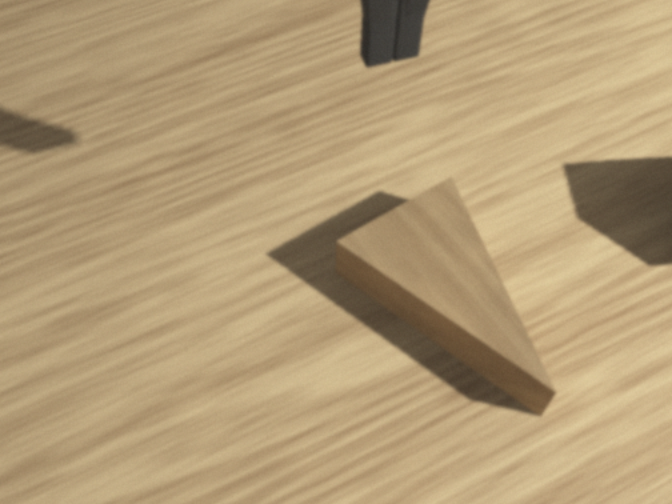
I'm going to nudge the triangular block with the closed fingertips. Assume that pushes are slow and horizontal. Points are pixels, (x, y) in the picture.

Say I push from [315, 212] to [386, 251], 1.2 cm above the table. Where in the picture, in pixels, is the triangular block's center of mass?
[440, 280]

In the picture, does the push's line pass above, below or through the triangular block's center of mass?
Through it

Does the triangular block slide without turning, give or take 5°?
Yes
